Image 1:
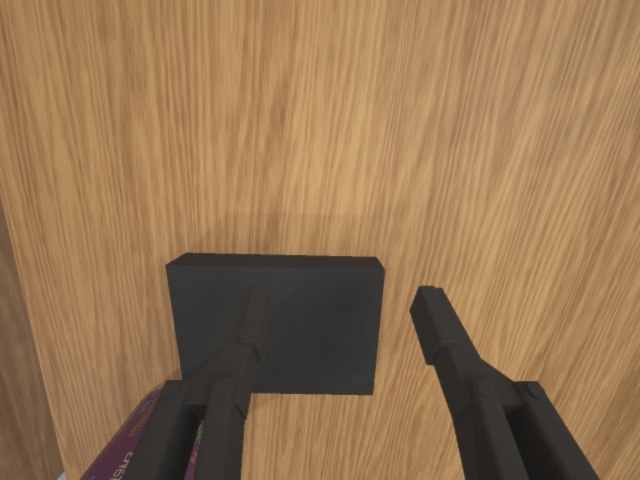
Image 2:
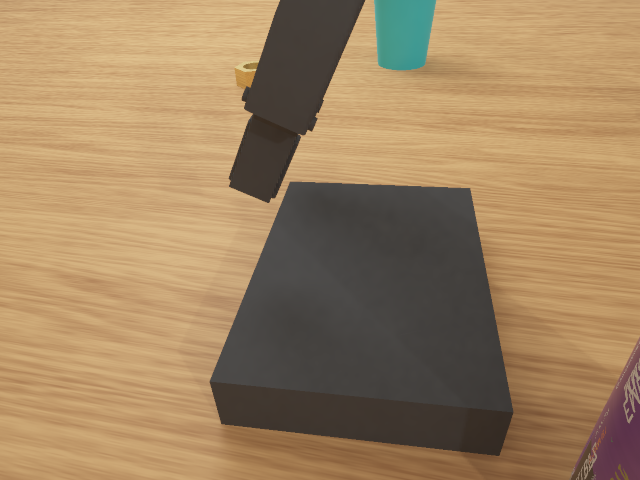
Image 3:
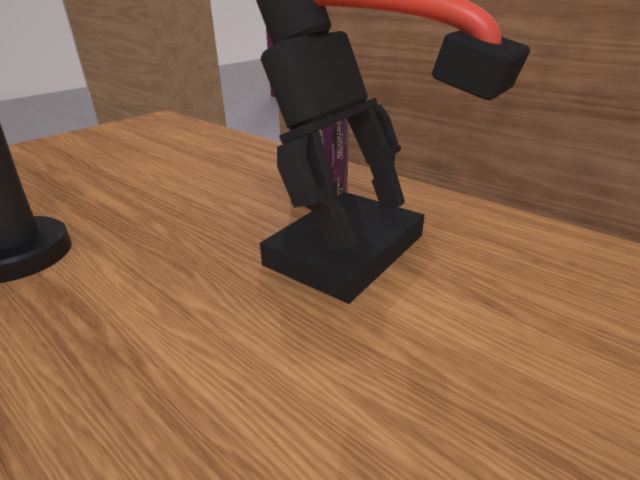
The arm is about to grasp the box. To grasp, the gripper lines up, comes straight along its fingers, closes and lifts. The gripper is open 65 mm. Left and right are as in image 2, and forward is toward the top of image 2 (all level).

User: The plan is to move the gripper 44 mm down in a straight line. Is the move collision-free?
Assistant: No
